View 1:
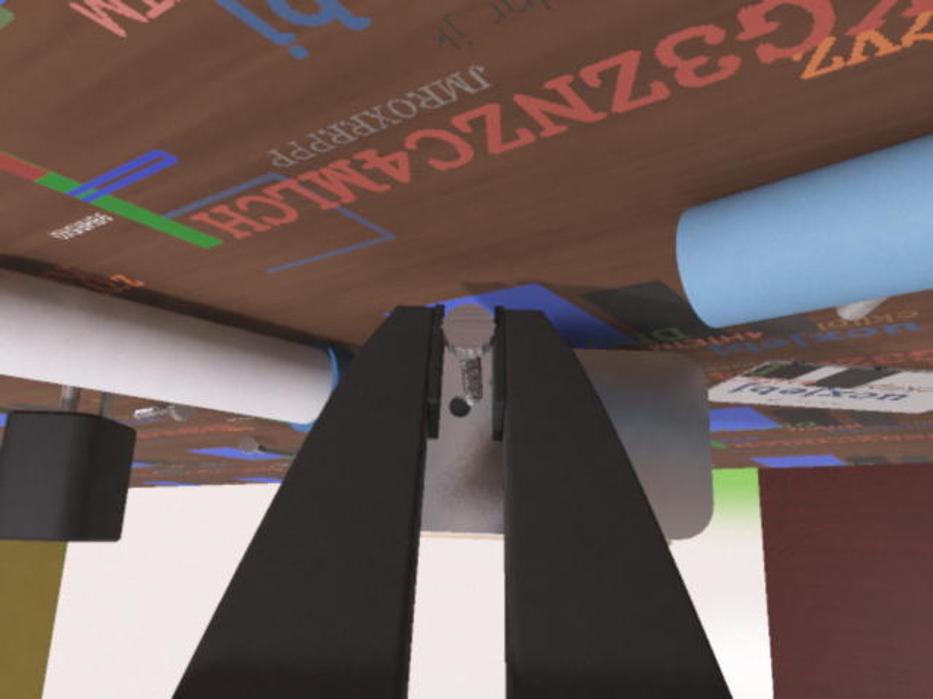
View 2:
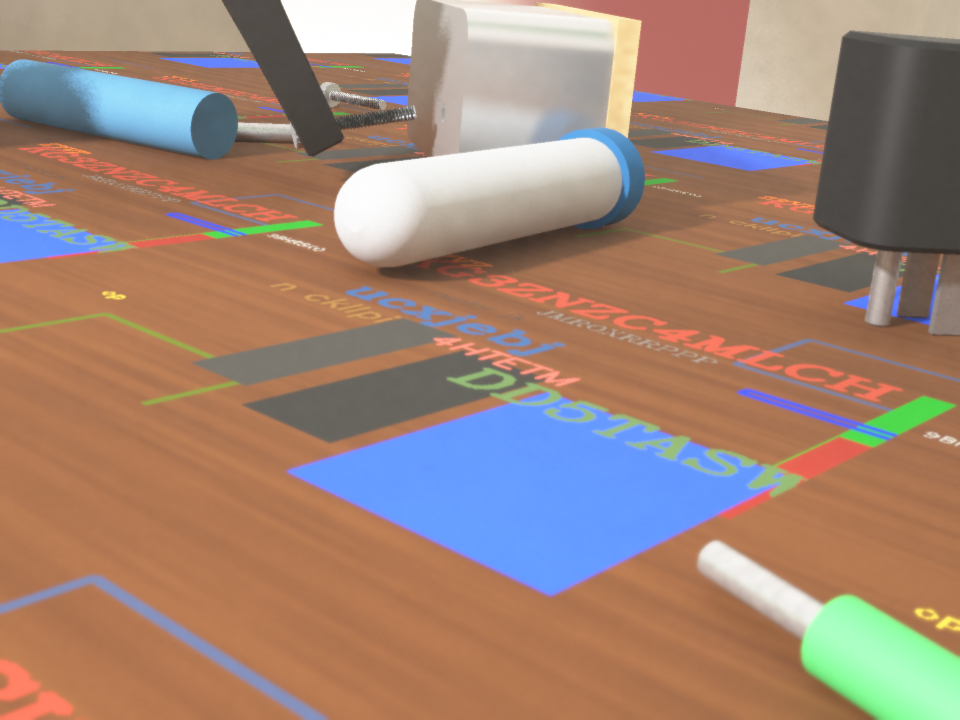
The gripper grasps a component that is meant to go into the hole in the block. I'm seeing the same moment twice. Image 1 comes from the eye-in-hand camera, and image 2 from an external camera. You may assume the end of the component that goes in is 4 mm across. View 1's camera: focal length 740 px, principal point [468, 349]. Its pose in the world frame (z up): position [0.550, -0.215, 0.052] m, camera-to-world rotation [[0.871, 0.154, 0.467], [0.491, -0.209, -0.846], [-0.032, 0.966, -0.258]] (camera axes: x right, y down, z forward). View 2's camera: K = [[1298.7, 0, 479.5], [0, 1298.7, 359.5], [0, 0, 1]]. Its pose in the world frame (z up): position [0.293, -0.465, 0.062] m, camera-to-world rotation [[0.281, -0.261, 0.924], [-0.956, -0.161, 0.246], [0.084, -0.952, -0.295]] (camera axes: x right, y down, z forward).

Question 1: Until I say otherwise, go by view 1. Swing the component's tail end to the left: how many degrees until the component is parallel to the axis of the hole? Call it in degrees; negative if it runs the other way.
-3
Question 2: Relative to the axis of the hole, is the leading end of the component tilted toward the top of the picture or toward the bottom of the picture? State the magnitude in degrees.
11° down
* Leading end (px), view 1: [473, 397]
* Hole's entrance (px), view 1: [460, 406]
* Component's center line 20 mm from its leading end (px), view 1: [470, 357]
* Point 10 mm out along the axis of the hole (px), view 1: [459, 398]
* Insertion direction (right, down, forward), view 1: [-0.01, 0.26, 0.97]
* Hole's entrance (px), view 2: [443, 112]
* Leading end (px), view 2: [414, 112]
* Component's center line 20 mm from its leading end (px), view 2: [341, 123]
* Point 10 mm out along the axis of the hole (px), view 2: [406, 110]
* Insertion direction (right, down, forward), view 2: [0.97, 0.01, 0.23]
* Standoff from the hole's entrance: 7.2 mm
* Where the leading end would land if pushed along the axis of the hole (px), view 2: [440, 114]
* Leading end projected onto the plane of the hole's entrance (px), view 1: [473, 403]
